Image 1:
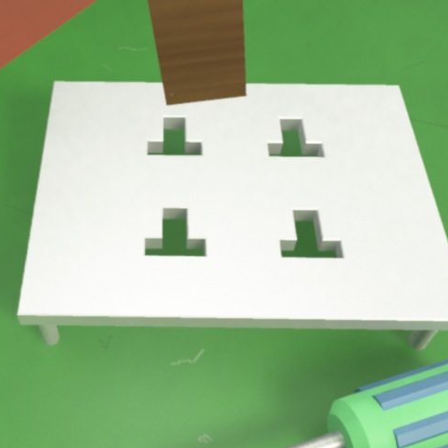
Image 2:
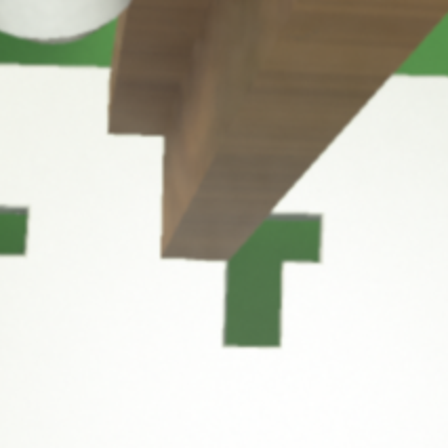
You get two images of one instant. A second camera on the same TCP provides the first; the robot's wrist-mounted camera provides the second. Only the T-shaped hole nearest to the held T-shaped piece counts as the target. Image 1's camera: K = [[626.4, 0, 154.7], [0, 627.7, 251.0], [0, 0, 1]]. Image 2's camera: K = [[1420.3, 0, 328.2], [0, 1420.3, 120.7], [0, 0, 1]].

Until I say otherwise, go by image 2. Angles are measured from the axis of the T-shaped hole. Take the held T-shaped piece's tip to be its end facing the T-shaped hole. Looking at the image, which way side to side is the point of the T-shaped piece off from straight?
Left

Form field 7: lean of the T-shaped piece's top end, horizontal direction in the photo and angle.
Right, 8.8°

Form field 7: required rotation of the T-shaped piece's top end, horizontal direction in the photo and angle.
Left, 8.8°

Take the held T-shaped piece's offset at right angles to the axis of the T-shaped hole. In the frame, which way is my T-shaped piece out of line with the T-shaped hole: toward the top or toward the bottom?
top

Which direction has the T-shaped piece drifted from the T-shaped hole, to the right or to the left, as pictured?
It has drifted to the left.

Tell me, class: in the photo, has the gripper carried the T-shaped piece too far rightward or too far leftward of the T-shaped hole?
It has carried it too far leftward.

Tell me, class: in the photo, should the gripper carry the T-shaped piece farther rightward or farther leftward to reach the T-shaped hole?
It should carry it farther rightward.
